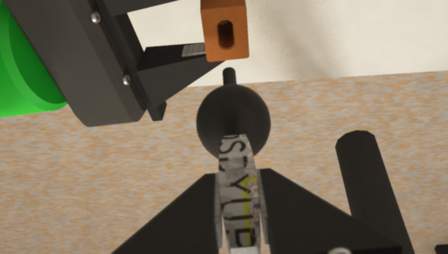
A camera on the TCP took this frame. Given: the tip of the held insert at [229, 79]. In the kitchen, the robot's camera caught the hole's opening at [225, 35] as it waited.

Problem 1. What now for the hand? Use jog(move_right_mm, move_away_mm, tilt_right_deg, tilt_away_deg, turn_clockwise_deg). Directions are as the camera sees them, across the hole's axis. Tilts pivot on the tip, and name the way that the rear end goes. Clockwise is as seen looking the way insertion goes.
jog(0.0, 0.0, 0, 0, 0)

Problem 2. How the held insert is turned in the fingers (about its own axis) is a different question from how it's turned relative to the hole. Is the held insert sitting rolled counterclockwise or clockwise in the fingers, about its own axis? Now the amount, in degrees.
0.0°
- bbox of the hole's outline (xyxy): [217, 20, 234, 48]
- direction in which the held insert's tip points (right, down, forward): [-0.05, -0.69, 0.72]
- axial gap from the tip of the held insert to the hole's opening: 29.8 mm
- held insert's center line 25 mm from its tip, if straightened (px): [233, 126]
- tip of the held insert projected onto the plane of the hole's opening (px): [225, 35]
